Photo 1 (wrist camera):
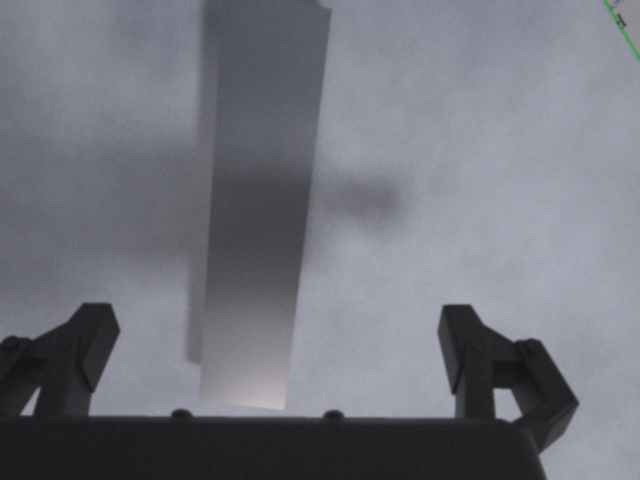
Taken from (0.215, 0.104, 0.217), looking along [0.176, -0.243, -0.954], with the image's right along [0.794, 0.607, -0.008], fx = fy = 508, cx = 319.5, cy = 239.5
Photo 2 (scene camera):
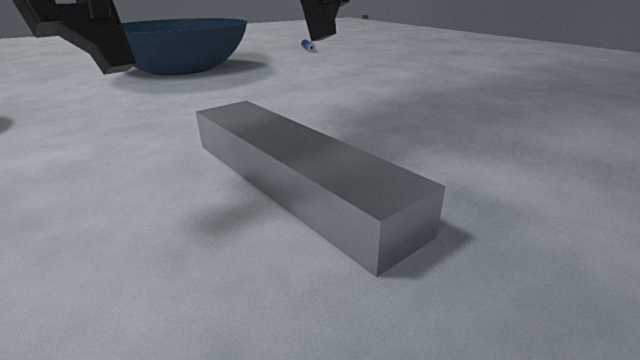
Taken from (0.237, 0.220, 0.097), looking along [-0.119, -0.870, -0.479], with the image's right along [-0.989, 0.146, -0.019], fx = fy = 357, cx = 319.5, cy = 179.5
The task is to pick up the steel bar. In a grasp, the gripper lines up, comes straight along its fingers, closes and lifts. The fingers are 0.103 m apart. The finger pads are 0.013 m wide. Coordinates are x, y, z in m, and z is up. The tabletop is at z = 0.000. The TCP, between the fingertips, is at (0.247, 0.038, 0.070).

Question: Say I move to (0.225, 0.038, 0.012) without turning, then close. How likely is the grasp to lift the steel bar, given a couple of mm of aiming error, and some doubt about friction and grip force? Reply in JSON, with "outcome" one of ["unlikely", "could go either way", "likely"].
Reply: {"outcome": "could go either way"}
